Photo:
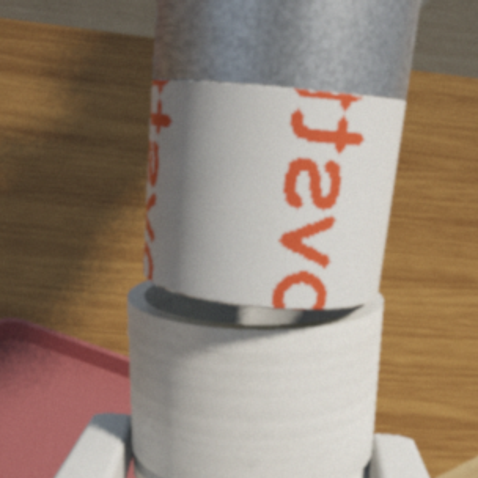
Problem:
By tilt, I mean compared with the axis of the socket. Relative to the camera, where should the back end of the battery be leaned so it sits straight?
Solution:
Toward the camera

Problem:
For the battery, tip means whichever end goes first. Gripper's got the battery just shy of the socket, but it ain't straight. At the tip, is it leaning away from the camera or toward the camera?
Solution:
Toward

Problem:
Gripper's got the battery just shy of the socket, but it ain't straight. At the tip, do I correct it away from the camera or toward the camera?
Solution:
Away

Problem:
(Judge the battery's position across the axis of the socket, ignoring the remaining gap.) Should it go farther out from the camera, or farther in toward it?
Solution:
Farther out from the camera, 6.3 mm.

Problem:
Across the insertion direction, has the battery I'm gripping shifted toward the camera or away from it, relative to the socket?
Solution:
It has shifted toward the camera.

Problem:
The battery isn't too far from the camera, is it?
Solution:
No, it isn't.

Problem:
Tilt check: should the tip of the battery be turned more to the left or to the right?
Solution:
right

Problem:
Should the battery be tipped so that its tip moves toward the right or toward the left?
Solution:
Its tip should move toward the right.
